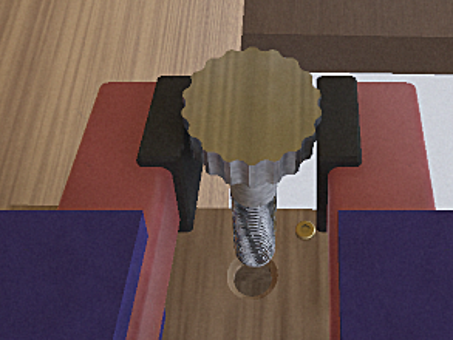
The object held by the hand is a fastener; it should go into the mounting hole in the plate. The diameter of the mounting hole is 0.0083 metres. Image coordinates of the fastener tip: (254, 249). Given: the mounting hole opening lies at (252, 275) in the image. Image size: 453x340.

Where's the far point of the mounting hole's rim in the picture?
(250, 257)

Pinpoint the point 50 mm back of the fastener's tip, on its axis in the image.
(252, 114)

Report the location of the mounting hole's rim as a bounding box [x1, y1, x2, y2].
[233, 257, 271, 294]

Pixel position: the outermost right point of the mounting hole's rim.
(271, 273)

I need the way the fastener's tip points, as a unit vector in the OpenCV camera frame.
[-0.06, 0.54, 0.84]

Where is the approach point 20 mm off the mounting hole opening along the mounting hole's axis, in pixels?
(248, 237)

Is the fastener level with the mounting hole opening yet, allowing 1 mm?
no

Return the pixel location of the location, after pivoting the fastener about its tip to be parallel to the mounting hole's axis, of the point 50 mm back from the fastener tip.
(241, 108)

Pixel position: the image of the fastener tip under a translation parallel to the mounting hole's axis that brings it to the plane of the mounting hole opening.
(257, 276)

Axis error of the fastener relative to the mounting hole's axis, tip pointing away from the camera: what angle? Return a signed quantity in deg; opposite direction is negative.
1

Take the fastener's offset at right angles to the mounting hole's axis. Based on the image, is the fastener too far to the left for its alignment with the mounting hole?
No

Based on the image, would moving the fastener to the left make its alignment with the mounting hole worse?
No

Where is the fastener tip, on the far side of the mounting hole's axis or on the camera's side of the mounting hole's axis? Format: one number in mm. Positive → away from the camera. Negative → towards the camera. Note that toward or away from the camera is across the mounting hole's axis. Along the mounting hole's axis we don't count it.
0

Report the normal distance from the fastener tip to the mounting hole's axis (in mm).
1 mm
